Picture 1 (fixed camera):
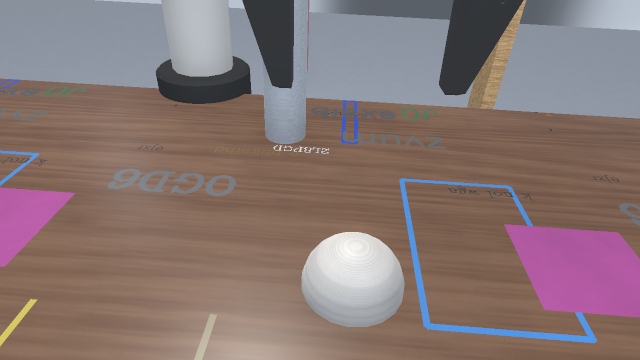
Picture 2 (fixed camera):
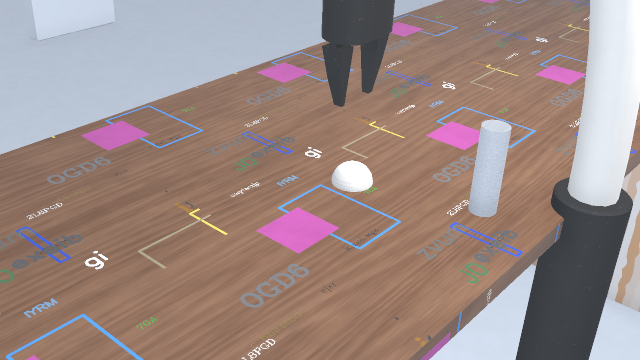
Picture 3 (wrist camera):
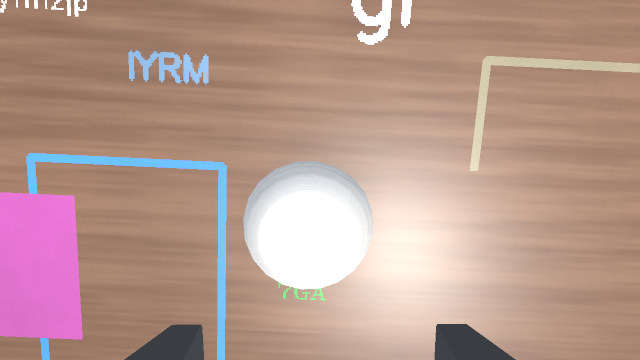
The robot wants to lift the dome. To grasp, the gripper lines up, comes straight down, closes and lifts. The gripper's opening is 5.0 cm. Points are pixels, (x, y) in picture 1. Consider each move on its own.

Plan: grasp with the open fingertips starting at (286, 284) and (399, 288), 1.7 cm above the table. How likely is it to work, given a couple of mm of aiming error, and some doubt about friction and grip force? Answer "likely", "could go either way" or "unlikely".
unlikely

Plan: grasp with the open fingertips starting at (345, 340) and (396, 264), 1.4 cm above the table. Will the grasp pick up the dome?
No
